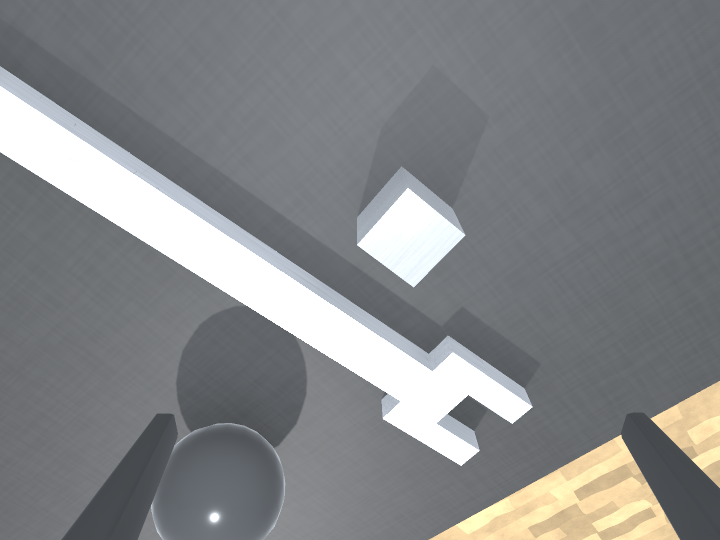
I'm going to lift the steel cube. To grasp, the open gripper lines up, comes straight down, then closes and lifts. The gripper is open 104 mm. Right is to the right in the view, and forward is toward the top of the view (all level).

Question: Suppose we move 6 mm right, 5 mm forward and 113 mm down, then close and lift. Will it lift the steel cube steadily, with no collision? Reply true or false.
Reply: true

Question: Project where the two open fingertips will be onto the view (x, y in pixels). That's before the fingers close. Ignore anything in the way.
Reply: [272, 224] and [515, 224]

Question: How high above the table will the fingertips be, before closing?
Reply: 8 mm
